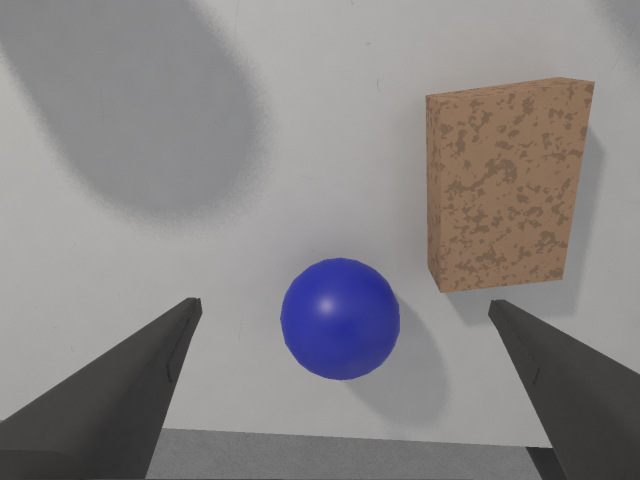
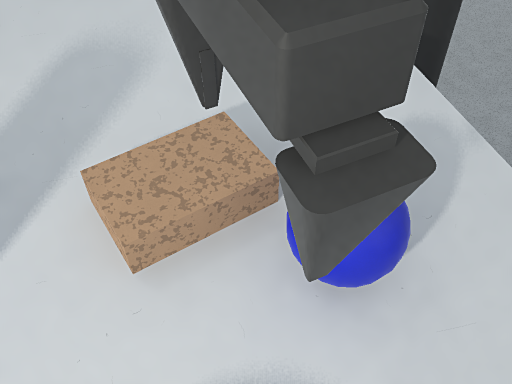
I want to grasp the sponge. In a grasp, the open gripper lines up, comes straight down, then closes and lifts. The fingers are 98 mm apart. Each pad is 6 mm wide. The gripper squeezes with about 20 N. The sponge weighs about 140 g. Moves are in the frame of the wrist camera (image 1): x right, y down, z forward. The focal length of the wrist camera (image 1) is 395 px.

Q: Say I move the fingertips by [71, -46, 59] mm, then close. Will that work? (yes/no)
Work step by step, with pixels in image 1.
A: Open fingertips: [382, 190] and [582, 192]
Their height above the table: 24 mm
Way in: clear.
The fingers overlap it by 4 mm from their tips.
Width at the pads: 66 mm
Once gripped, the pads press on it about 10° from head-on.
Weight: about 140 g
Center of mass: [496, 191], 3 mm horizontally from the middle of where it's gripped
The pads can hold that.
Answer: yes

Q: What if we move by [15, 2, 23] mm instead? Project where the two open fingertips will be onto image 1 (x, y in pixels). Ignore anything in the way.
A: [257, 301] and [503, 303]

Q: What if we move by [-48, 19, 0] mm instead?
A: [60, 360] and [348, 362]

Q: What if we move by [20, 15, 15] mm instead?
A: [267, 338] and [526, 339]

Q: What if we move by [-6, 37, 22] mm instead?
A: [203, 389] and [450, 390]

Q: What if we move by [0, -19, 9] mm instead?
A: [208, 248] and [479, 249]

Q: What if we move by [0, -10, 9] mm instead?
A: [209, 274] and [478, 276]
